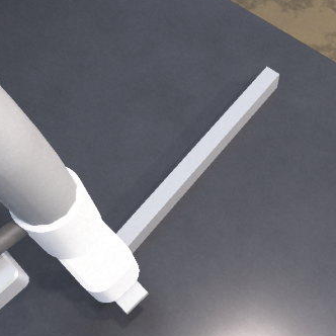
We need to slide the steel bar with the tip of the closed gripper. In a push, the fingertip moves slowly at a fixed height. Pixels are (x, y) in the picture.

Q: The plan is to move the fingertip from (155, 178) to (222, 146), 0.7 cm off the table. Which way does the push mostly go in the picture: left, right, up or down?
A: right

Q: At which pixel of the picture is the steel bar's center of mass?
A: (202, 155)

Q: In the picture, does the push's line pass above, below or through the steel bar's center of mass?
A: Through it

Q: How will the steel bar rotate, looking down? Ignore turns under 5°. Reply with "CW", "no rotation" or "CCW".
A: no rotation
